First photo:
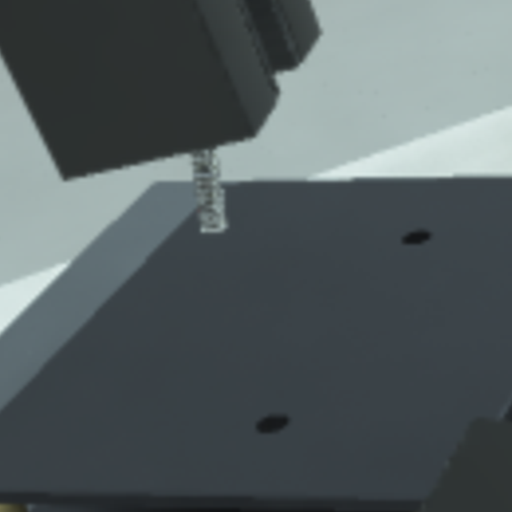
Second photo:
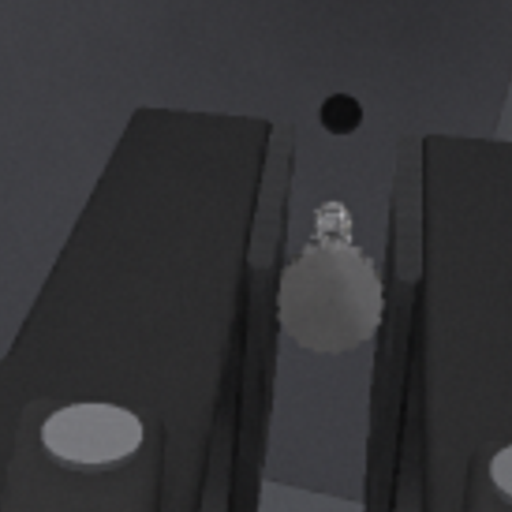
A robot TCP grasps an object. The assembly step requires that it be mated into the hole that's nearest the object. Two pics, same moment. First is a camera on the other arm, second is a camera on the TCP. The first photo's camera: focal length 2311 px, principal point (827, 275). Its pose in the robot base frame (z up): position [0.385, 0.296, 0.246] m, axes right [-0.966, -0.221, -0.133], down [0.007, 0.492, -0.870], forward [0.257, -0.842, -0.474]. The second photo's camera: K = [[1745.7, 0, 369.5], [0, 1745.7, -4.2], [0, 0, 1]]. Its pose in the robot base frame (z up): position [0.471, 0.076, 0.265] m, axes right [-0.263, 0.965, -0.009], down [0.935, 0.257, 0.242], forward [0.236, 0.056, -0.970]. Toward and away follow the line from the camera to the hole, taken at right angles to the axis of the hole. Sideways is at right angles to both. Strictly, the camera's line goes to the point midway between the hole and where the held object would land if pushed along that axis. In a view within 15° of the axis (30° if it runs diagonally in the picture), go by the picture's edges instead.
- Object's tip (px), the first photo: (213, 227)
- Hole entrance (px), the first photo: (272, 423)
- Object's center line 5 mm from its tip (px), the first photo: (208, 189)
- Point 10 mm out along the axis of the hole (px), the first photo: (251, 352)
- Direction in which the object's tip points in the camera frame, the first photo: [-0.01, 0.87, 0.49]
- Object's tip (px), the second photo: (332, 219)
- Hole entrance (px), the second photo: (341, 114)
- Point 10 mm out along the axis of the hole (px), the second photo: (338, 149)
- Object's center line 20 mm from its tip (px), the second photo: (330, 286)
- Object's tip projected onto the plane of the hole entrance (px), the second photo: (340, 116)
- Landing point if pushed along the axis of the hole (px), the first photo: (271, 423)
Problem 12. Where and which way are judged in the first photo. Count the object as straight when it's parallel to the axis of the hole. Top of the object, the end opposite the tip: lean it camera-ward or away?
Away
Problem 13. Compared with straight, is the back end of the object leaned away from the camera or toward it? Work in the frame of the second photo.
Toward the camera
